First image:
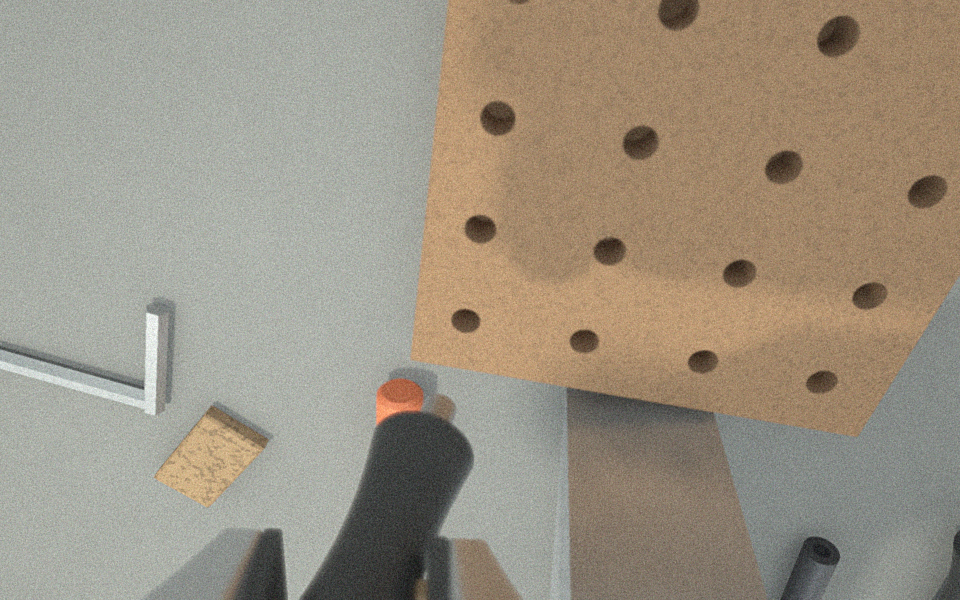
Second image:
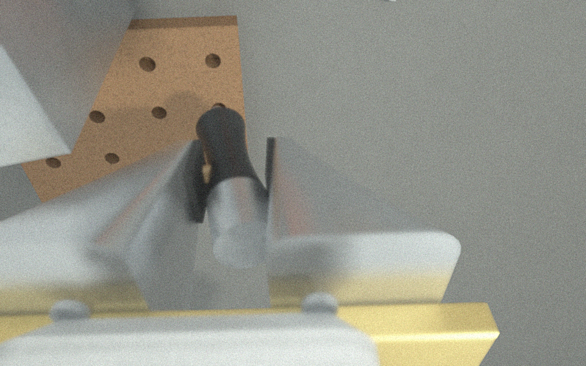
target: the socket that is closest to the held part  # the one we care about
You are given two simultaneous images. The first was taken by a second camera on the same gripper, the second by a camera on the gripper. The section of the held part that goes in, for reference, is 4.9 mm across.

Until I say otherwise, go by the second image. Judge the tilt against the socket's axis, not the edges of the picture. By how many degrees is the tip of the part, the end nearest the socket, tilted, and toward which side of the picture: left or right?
7° to the left

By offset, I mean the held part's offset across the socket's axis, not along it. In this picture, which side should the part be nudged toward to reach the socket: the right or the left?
It should be nudged toward the left.

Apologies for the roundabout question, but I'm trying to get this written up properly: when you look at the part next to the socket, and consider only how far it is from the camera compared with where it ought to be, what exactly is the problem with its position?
It's too far from the camera
